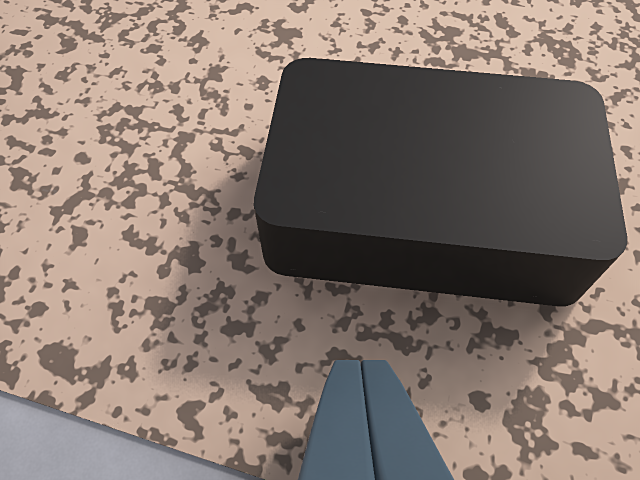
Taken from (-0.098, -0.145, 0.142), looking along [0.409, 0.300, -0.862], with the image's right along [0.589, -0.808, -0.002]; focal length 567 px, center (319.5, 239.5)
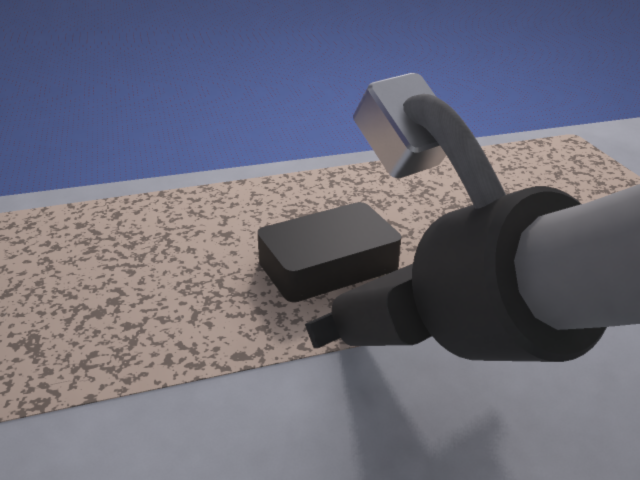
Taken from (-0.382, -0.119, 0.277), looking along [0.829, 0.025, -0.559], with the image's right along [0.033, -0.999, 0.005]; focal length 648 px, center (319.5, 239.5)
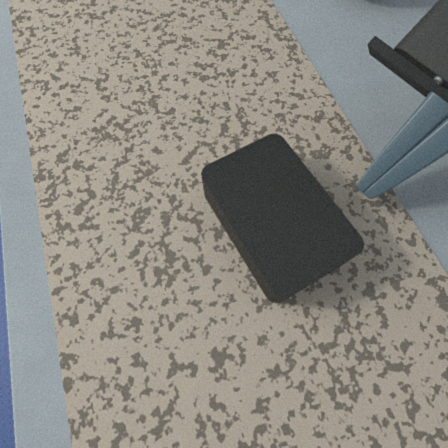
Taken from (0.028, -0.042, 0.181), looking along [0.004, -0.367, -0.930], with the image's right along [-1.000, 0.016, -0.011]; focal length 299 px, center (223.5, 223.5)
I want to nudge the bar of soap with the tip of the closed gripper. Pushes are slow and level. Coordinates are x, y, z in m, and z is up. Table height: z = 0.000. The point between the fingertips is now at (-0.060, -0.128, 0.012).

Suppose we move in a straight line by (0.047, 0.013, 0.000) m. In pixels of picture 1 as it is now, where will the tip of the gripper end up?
(418, 205)

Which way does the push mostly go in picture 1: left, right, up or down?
up

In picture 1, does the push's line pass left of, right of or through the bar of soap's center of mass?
Through it

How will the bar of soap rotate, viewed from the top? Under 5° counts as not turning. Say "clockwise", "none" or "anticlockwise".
none
